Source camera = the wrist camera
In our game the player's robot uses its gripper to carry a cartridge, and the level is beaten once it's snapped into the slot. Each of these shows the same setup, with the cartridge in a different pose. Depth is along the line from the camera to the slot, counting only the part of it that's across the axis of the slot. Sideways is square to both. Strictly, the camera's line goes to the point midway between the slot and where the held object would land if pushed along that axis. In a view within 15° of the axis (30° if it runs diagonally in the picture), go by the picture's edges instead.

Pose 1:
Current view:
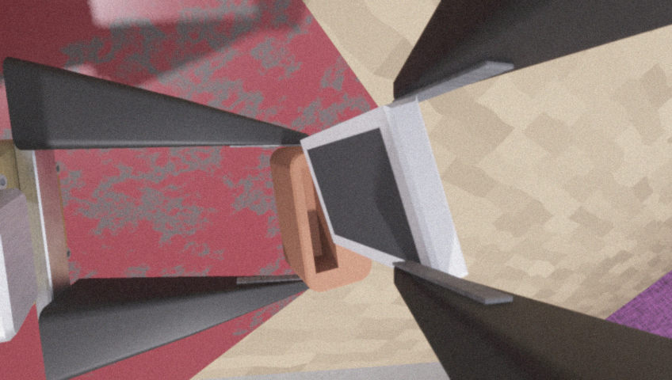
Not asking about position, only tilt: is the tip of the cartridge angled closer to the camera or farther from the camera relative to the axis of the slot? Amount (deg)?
farther, 6 degrees
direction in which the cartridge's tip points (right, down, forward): [-0.31, -0.01, 0.95]

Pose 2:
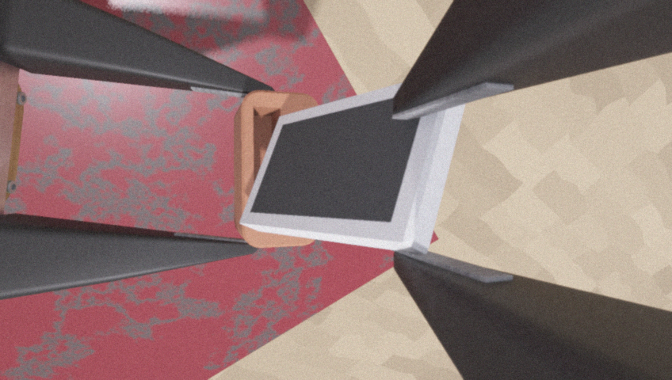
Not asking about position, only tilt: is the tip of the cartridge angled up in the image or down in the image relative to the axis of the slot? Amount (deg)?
down, 1 degree
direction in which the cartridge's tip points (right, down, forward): [-0.63, 0.01, 0.78]

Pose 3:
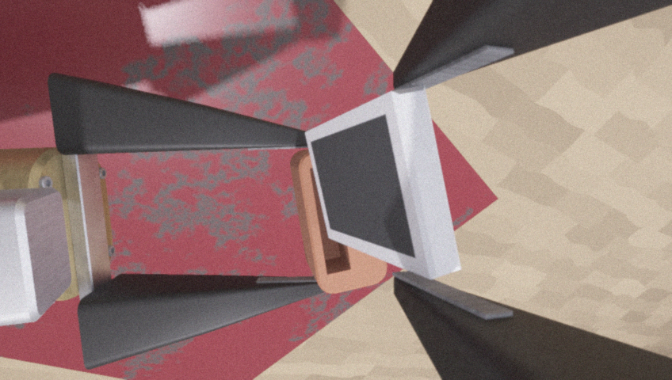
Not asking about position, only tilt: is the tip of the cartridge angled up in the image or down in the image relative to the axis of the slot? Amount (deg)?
down, 5 degrees
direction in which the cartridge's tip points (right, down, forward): [-0.31, -0.01, 0.95]

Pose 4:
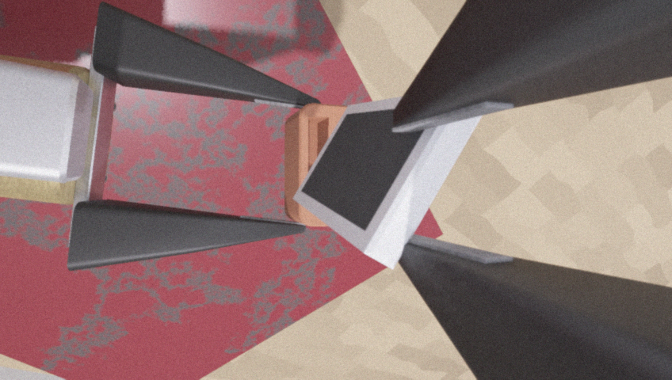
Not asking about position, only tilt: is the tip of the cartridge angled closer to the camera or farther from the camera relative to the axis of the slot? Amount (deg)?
farther, 2 degrees
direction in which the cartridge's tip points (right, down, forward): [-0.30, -0.14, 0.94]

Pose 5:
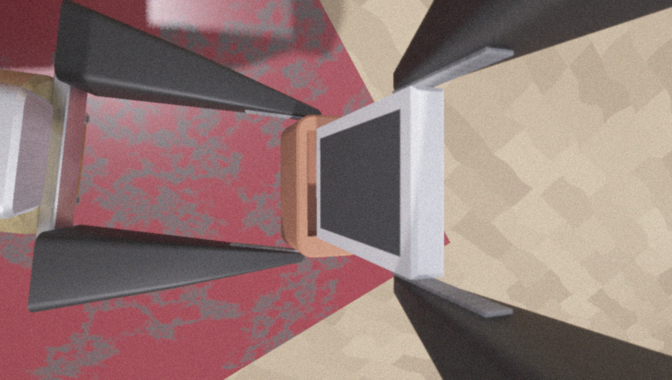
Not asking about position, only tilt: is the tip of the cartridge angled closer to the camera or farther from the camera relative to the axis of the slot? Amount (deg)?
0 degrees
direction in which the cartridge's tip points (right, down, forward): [-0.31, -0.01, 0.95]

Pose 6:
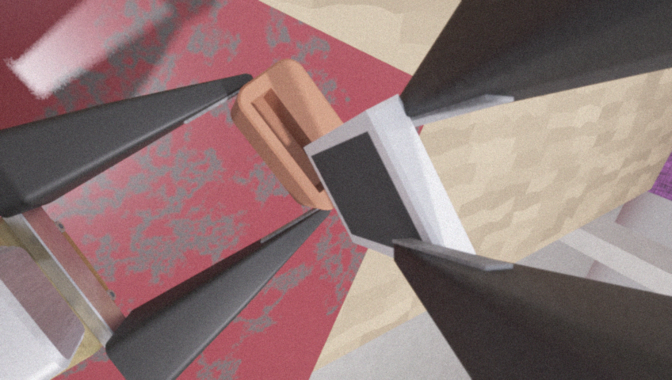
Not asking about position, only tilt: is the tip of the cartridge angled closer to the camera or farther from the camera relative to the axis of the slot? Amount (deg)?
farther, 4 degrees
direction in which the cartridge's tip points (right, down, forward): [-0.25, 0.01, 0.97]

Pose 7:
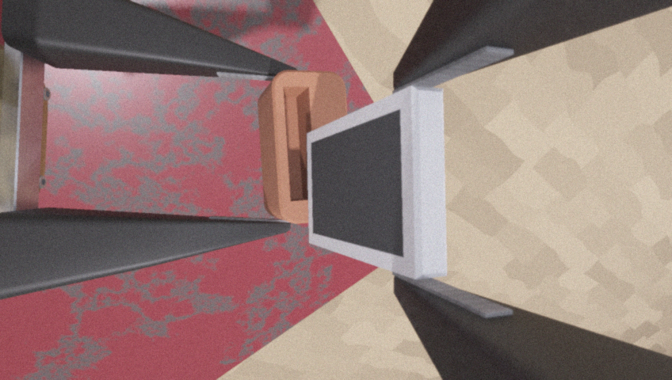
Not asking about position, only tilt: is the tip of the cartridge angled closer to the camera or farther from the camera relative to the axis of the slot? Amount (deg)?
closer, 2 degrees
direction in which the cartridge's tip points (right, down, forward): [-0.37, 0.01, 0.93]

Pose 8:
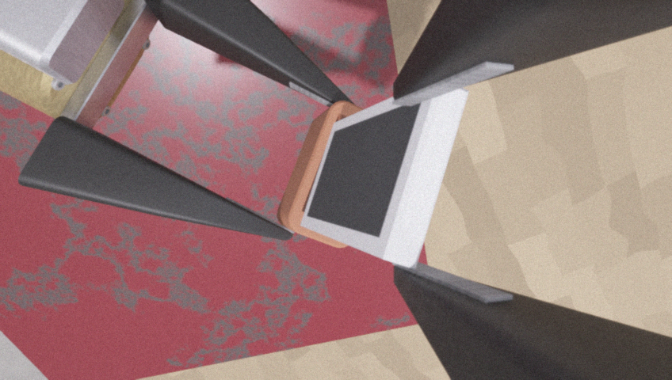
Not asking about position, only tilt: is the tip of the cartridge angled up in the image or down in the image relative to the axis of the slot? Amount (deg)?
up, 2 degrees
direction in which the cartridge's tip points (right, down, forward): [-0.31, -0.01, 0.95]
